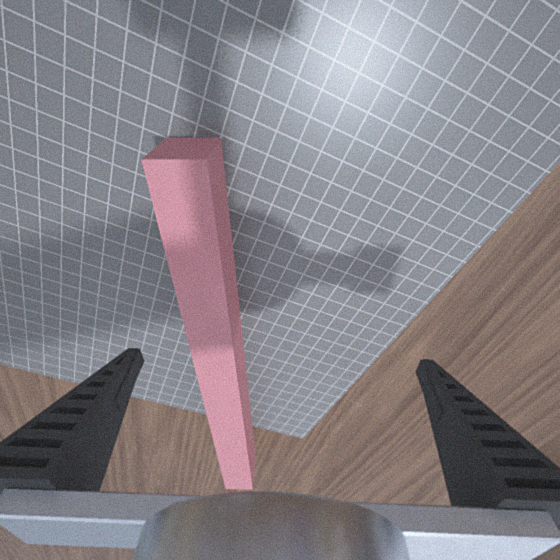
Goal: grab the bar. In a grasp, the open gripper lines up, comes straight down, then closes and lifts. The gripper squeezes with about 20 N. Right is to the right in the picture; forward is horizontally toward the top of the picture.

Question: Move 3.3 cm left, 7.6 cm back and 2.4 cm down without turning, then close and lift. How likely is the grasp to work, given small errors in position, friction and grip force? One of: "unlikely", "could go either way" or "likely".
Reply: unlikely
